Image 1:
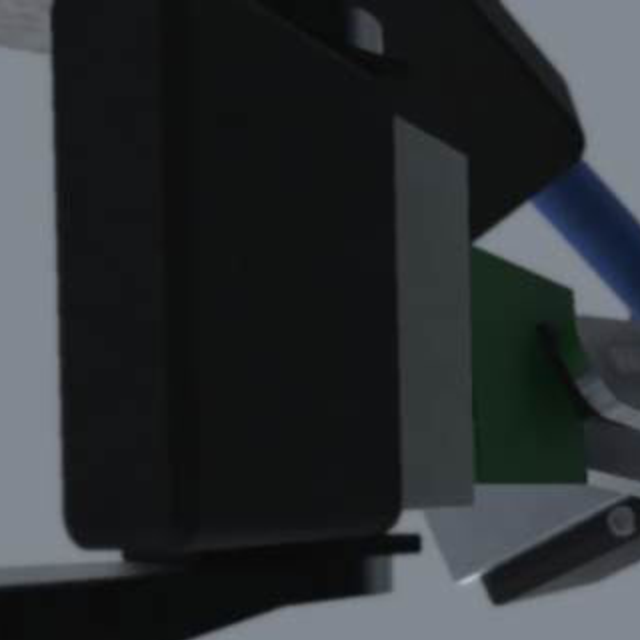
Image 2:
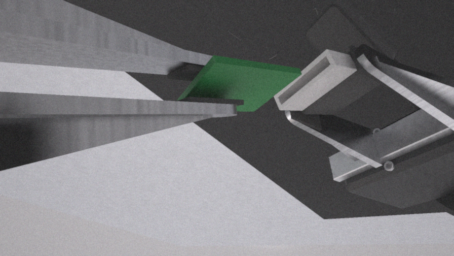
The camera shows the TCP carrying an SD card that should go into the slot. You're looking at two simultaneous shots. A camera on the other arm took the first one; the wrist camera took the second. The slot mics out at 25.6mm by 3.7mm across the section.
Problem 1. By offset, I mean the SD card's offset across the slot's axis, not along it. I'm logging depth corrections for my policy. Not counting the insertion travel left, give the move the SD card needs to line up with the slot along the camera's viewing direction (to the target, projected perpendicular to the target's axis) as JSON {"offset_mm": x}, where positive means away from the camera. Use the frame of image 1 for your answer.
{"offset_mm": -4.8}
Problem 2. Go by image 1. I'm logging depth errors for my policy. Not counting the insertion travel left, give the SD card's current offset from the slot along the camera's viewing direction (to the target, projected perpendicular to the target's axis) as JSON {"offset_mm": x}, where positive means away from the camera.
{"offset_mm": 4.8}
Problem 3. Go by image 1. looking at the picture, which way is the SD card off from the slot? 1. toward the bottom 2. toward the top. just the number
1
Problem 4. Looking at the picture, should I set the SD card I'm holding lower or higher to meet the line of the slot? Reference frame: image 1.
higher
